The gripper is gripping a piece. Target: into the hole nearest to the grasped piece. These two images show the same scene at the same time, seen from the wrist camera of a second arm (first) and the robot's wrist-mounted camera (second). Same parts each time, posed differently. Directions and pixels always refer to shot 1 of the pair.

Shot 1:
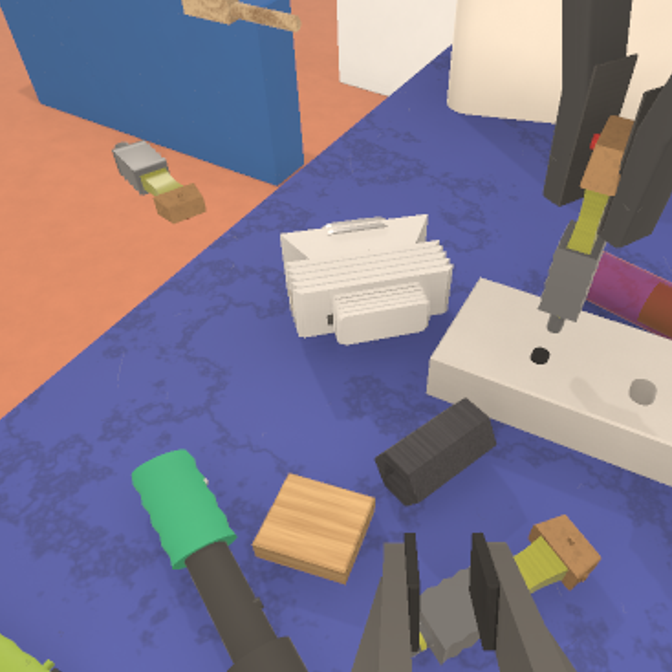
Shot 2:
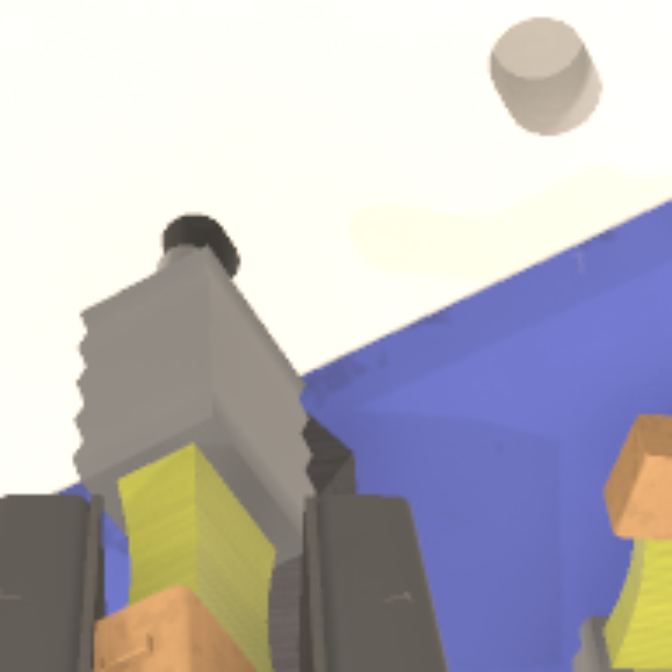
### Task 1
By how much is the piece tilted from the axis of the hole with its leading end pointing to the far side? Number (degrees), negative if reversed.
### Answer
+1

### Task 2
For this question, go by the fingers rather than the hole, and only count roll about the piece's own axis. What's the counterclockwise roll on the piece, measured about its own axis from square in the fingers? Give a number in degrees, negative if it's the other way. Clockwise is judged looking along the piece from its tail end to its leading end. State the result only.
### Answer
+31

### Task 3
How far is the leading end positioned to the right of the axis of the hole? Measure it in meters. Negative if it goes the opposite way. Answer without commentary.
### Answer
+0.0017

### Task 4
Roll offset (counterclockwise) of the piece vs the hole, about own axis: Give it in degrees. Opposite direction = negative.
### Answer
+1
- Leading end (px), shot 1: [554, 326]
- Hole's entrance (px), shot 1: [540, 355]
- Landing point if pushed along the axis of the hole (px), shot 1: [547, 349]

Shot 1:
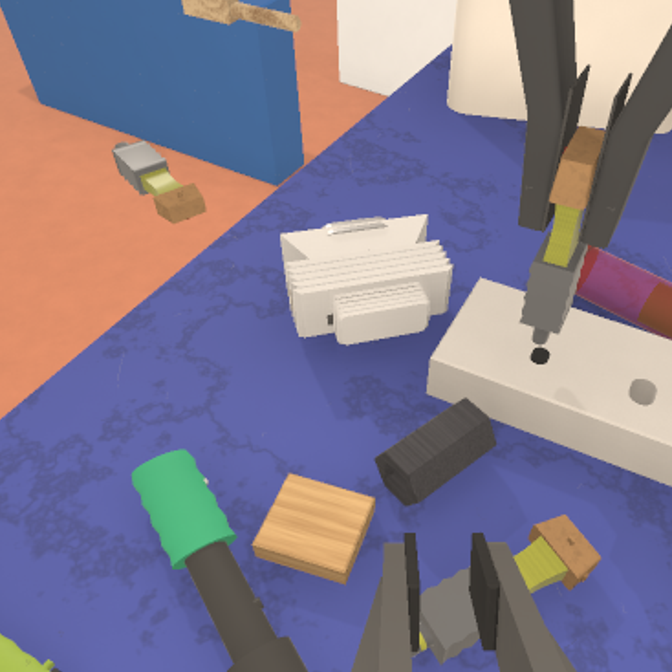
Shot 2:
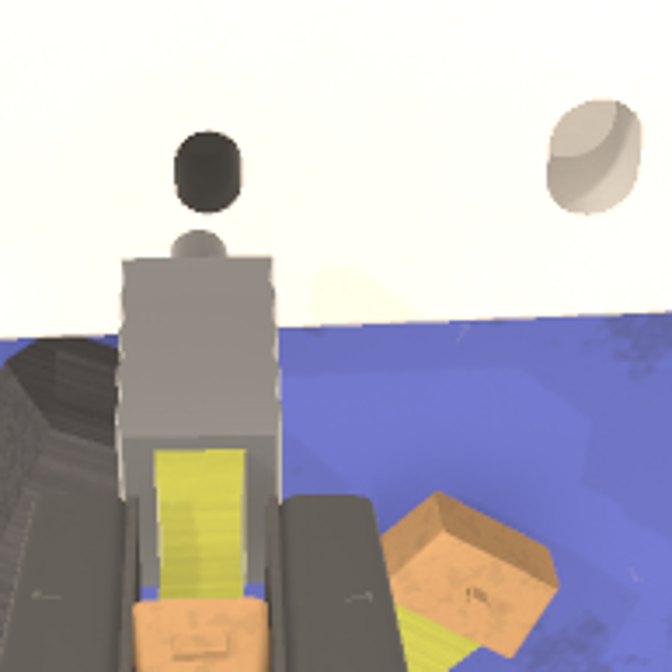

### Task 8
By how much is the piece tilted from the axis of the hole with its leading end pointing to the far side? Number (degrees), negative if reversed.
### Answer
+2

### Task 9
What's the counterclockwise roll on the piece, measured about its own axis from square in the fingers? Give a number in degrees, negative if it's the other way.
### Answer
+2

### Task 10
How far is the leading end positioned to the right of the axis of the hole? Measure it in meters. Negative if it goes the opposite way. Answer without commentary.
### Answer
-0.0016

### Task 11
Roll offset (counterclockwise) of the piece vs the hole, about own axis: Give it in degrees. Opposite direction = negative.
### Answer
0
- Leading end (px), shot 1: [540, 337]
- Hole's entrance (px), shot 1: [540, 355]
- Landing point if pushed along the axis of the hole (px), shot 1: [533, 360]
